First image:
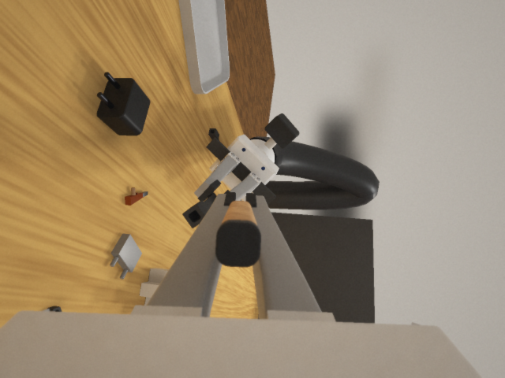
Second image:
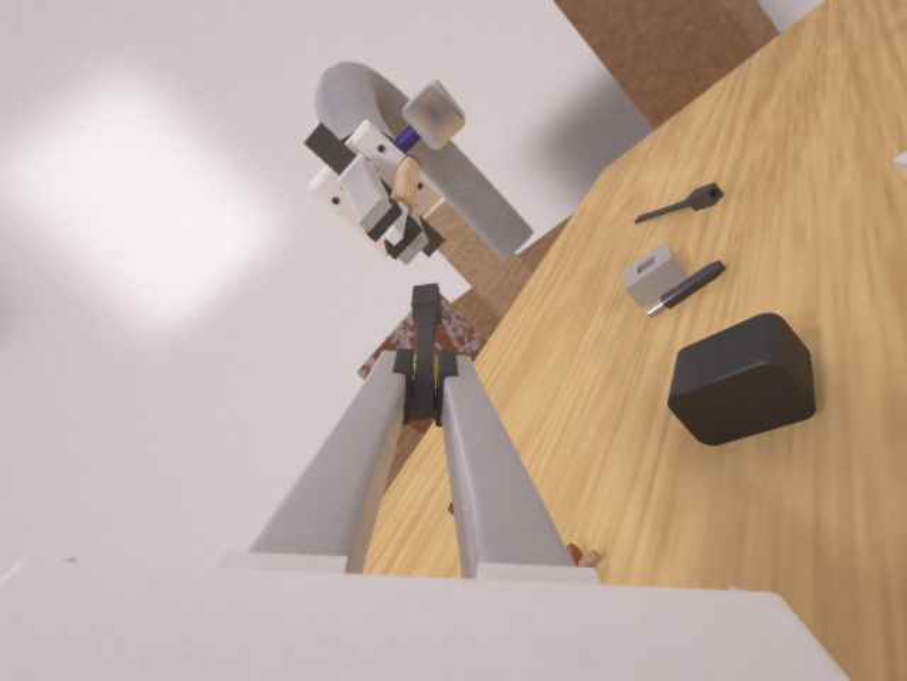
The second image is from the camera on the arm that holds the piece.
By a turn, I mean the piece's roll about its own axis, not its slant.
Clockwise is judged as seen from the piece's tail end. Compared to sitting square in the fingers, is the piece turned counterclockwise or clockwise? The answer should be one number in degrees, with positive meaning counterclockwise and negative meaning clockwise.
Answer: 12

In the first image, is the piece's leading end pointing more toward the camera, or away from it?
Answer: toward

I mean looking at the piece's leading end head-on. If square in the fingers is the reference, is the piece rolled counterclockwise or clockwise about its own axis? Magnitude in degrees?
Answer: clockwise, 12°

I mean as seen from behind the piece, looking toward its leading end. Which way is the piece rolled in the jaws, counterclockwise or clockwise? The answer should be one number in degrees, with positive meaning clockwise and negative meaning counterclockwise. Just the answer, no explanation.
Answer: -12
